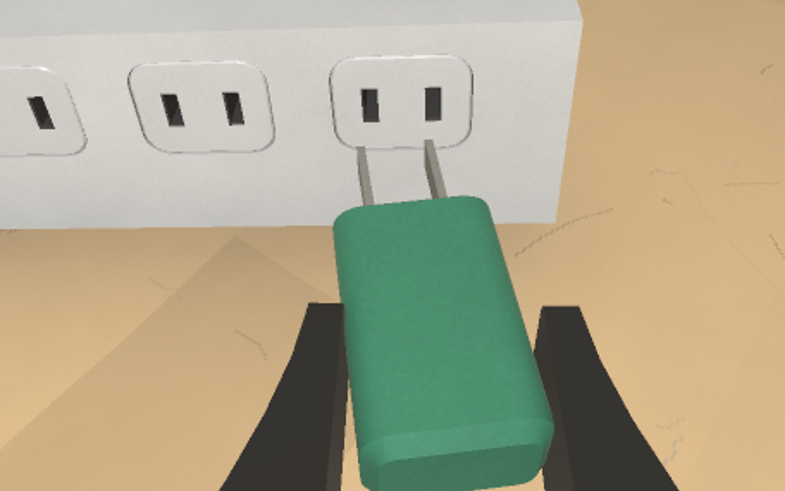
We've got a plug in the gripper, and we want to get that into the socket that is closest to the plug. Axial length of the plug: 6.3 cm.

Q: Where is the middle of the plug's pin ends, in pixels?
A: [394, 154]
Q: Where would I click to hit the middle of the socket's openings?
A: [401, 105]
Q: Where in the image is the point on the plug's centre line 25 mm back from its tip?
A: [415, 254]
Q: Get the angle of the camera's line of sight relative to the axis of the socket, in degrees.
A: 35
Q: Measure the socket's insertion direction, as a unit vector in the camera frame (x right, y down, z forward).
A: [0.04, -0.67, 0.74]
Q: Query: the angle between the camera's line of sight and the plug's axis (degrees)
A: 43
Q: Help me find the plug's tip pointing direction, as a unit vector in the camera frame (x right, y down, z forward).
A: [-0.12, -0.72, 0.68]
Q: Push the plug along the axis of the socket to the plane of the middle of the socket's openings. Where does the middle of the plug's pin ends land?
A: [396, 108]
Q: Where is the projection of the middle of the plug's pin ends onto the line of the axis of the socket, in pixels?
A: [400, 150]
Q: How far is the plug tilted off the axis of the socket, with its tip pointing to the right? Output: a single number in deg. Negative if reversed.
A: -9
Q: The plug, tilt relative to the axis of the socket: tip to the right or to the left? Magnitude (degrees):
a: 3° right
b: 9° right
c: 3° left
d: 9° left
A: d
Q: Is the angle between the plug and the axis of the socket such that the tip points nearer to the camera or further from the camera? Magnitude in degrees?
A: 4° nearer
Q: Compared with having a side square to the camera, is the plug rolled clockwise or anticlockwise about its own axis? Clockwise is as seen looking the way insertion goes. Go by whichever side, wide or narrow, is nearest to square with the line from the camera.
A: Clockwise
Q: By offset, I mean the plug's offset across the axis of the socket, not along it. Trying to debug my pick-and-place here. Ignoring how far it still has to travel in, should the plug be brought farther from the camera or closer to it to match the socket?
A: Closer
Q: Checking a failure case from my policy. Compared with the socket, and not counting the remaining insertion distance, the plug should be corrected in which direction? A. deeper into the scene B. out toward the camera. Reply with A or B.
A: B
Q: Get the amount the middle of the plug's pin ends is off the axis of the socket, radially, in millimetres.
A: 1.5
